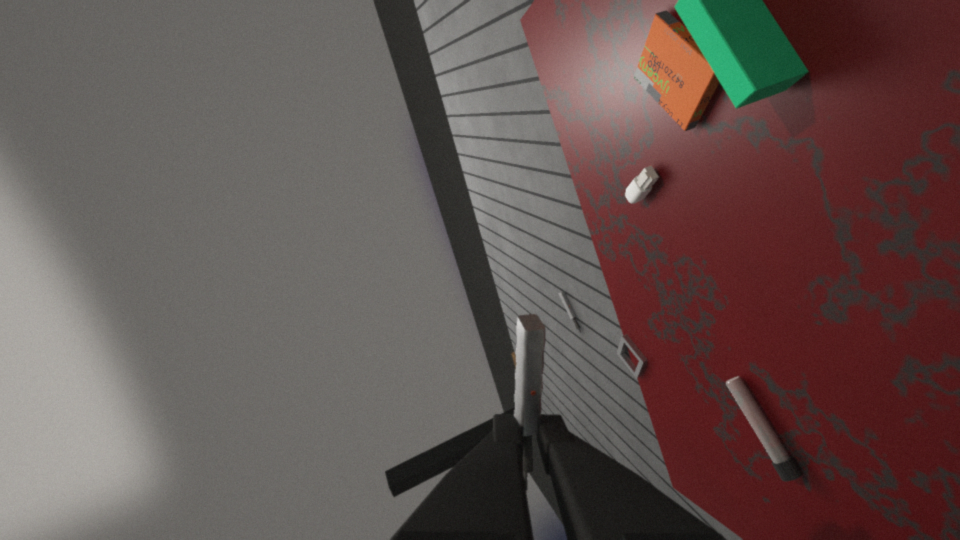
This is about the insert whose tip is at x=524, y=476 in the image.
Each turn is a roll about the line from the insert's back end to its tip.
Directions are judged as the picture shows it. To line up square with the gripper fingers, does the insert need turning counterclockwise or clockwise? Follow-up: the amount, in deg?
Clockwise, 13 degrees
